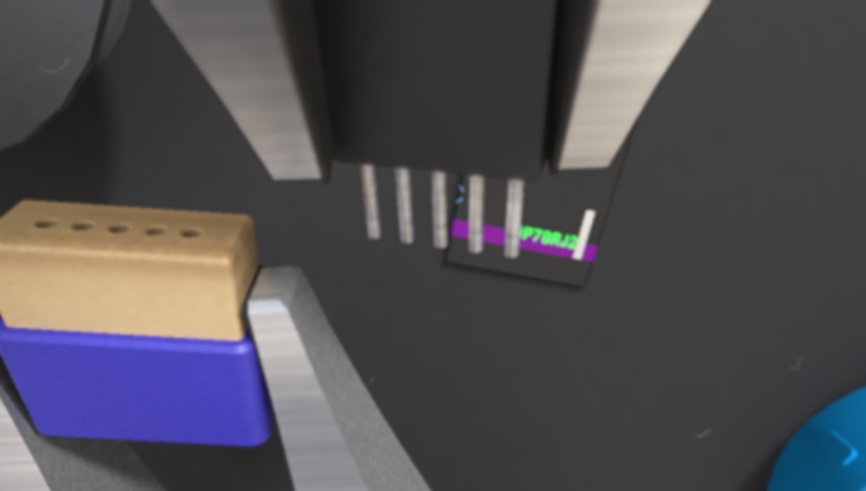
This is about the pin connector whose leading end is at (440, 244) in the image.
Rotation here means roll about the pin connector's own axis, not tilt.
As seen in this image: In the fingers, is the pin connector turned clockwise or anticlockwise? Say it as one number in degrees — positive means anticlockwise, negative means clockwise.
-18

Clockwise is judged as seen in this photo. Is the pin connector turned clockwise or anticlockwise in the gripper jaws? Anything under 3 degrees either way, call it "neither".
clockwise

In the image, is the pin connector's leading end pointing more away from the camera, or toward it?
away
